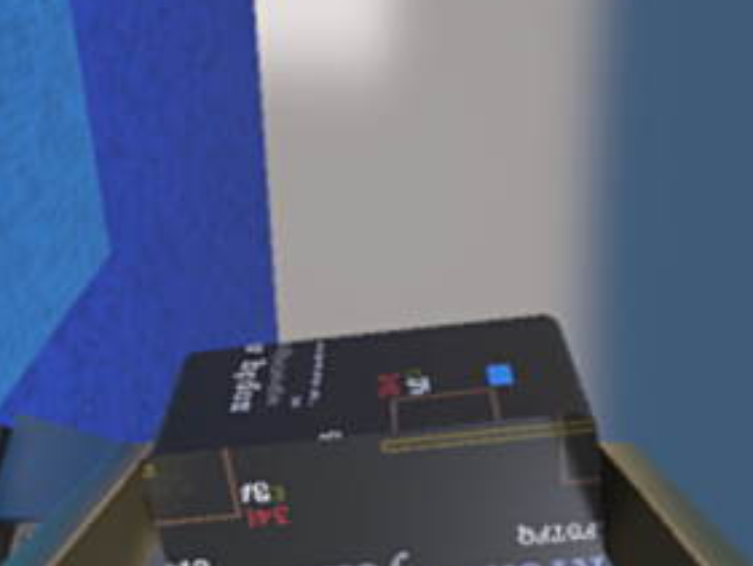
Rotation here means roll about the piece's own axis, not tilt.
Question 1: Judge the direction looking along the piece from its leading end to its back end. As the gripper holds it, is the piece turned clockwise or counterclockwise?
clockwise
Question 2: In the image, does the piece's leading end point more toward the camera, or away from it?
away
